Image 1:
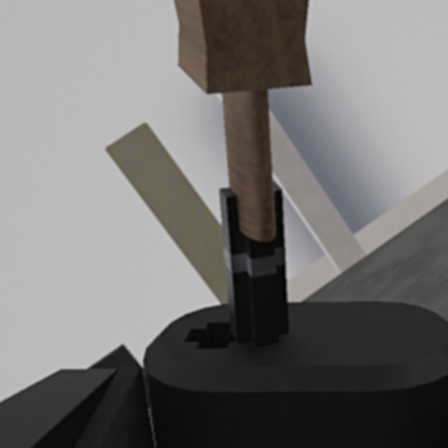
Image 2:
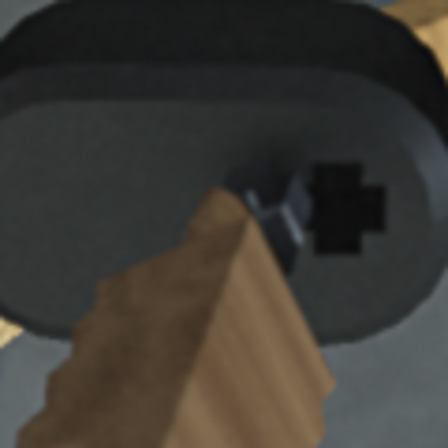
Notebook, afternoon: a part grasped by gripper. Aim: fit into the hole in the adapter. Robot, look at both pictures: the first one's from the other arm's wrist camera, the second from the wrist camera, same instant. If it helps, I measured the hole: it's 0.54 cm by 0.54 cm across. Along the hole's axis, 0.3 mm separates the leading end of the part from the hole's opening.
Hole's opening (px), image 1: (217, 335)
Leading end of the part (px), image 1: (260, 333)
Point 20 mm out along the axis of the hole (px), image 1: (192, 110)
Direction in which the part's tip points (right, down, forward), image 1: [-0.04, 0.87, 0.49]
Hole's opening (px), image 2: (337, 208)
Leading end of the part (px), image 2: (265, 202)
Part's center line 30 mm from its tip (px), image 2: (198, 385)
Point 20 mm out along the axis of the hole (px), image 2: (322, 352)
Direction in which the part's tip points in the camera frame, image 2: [0.03, -0.34, 0.94]
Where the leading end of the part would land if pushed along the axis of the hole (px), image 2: (265, 200)
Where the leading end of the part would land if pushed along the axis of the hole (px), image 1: (260, 337)
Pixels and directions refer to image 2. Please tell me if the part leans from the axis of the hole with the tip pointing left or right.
Right
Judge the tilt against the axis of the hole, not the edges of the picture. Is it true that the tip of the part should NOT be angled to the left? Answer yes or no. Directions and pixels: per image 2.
no
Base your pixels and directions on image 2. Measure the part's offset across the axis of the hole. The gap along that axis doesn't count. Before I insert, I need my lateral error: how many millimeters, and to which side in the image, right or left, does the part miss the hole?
3.9 mm, left
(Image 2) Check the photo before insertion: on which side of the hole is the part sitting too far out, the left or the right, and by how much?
The left, 3.9 mm
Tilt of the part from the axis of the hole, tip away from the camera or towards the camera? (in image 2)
Away
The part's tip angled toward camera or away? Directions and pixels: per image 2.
away
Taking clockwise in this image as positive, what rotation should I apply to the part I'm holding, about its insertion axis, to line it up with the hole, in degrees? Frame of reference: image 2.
+25.7°
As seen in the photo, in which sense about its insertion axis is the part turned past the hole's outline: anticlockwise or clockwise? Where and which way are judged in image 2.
anticlockwise
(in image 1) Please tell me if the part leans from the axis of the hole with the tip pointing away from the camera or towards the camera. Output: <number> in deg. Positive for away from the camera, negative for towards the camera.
4.6
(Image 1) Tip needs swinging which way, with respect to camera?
Toward the camera.
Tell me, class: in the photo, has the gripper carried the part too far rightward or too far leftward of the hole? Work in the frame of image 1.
It has carried it too far rightward.
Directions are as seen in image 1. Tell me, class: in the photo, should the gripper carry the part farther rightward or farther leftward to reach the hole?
It should carry it farther leftward.
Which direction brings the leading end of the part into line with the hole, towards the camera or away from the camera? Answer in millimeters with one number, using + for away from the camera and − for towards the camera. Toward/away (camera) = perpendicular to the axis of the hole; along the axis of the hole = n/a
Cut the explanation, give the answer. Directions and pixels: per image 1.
1.2
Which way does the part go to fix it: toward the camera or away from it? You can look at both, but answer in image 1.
Away from the camera, 1.2 mm.
